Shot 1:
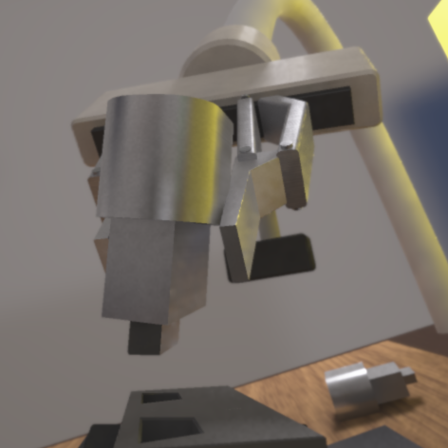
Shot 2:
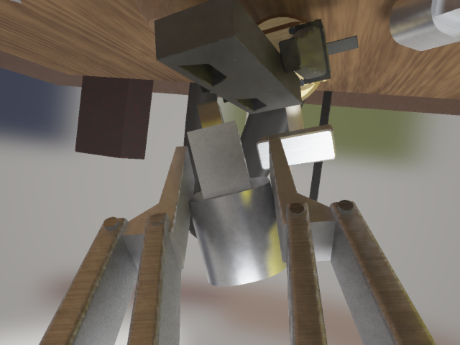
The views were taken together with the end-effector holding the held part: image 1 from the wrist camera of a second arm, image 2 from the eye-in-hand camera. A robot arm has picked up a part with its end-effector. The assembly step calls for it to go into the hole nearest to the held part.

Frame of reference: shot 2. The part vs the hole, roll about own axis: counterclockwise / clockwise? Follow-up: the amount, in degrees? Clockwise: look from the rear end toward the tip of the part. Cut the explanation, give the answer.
clockwise, 21 degrees
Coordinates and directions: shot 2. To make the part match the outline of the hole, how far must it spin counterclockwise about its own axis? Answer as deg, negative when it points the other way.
21
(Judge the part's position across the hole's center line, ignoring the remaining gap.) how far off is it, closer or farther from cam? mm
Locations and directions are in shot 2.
farther, 2 mm
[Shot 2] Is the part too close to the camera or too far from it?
Too far
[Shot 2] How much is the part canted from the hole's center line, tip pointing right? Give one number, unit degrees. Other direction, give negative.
-10
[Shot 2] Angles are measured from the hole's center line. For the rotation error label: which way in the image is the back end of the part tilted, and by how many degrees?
Right, 10°
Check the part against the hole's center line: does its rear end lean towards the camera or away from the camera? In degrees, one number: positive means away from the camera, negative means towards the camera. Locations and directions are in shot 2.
9
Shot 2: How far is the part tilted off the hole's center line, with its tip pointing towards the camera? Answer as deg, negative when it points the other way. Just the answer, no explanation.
9
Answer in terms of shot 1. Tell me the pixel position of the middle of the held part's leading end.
[156, 347]
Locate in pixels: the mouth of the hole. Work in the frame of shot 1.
[160, 396]
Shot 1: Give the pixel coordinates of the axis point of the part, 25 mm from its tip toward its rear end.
[163, 261]
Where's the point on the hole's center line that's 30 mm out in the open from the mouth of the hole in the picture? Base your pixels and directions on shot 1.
[159, 289]
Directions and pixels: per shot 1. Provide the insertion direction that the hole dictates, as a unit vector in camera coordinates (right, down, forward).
[0.04, 0.92, -0.39]
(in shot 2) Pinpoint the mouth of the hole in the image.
[207, 74]
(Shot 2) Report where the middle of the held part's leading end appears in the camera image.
[209, 105]
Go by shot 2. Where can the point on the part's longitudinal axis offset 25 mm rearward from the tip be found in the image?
[223, 161]
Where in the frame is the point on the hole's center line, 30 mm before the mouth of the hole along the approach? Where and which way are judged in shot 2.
[212, 142]
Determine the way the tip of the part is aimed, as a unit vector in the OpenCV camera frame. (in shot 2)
[-0.24, -0.97, -0.06]
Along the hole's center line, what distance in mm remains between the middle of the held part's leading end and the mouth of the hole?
13 mm
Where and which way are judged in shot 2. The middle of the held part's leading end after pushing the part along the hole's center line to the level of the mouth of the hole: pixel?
[207, 76]
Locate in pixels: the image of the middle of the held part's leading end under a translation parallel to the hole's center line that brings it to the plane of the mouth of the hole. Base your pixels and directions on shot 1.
[157, 397]
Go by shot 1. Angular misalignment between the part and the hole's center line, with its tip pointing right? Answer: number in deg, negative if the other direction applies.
-5
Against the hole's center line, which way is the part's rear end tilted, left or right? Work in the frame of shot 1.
right
